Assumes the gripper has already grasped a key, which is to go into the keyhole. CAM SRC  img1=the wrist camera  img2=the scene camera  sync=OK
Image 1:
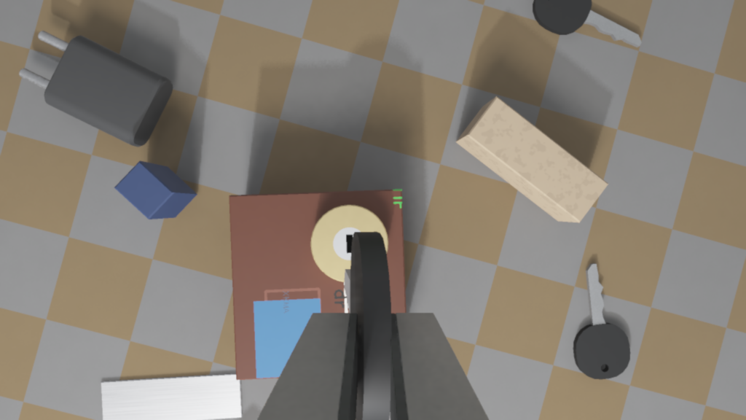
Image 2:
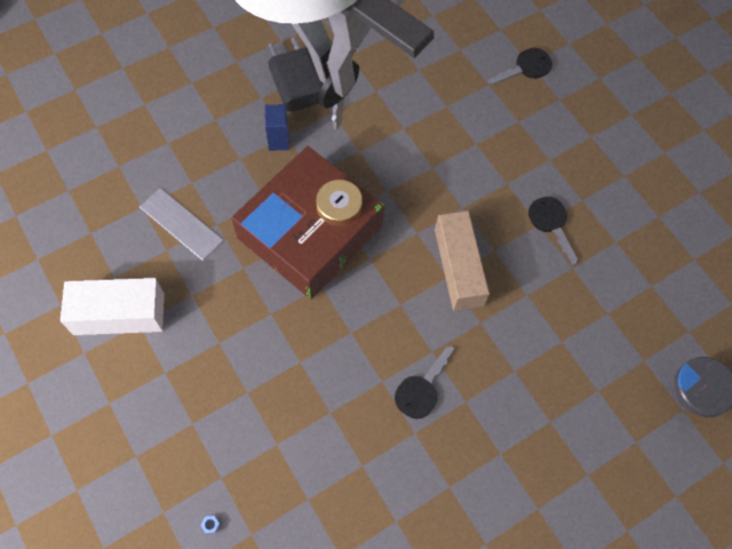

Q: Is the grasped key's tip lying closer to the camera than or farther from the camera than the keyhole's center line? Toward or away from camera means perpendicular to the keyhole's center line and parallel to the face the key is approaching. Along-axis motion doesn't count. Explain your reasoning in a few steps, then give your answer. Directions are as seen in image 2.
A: Tip at (336, 127), keyhole at (339, 199)
Gap along the axis ≈ 89.4 mm
Pushed straight in, it lands at (336, 201)
Its miss has a component of 2.2 px closer to the camera
Scale that way ≈ 1.3 px/mm
Offset = 2.2 / 1.3 = 1.7 mm
=> closer

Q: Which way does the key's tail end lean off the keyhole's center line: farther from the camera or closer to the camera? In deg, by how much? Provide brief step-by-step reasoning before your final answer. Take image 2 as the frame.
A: If it were straight, the key would be seen about 33° from end-on
It's seen about 31° from end-on
Its tail end leans 33 - 31 = 2° closer to the camera, so its tip points farther from the camera
=> 2 degrees closer

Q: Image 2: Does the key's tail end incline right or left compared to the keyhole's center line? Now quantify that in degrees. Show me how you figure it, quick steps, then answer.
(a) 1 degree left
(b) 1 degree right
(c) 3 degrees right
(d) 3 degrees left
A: Tip at (336, 127)
30 mm back along its center line: (338, 98)
If it were straight, that would be at (335, 96)
The difference has a component of 2.6 px right
At about 1.85 px/mm, that's 2.6 / 1.85 = 1.4 mm
Its tail end leans asin(1.4 / 30) = 3° that way, so its tip points left
=> c

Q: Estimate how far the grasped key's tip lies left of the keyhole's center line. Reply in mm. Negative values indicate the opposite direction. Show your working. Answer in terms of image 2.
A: Tip at (336, 127), keyhole at (339, 199)
Gap along the axis ≈ 89.4 mm
Pushed straight in, it lands at (336, 201)
Its miss has a component of 2.5 px left
Scale that way ≈ 1.47 px/mm
Offset = 2.5 / 1.47 = 1.7 mm
=> 1.7
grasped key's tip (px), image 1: (349, 283)
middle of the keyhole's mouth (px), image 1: (349, 243)
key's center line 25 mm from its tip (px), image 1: (357, 303)
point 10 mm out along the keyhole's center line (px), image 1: (349, 245)
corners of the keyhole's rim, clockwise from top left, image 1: (345, 234), (352, 234), (353, 252), (346, 253)
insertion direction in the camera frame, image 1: [-0.05, -0.01, 1.00]
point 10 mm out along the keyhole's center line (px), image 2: (339, 192)
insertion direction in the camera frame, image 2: [-0.03, 0.40, 0.92]
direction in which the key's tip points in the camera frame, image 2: [-0.07, 0.37, 0.93]
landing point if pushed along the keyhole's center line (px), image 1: (349, 249)
